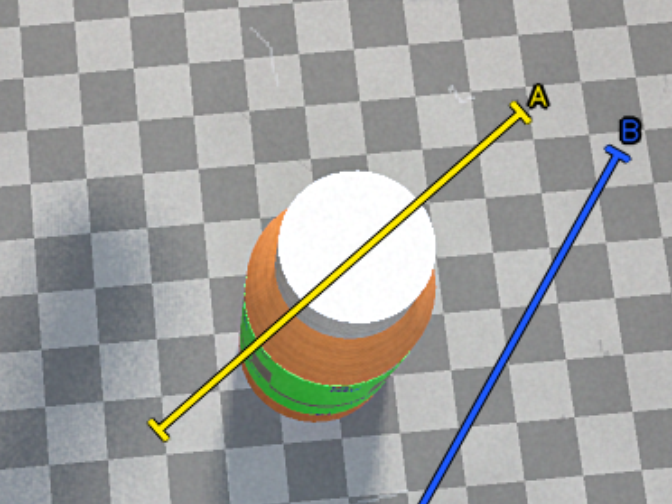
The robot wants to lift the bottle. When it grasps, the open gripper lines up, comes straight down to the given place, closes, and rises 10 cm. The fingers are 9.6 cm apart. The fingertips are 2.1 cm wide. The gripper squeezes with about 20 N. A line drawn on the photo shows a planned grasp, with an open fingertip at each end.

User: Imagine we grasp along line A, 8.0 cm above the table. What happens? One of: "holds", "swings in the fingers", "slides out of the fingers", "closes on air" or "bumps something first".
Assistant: holds
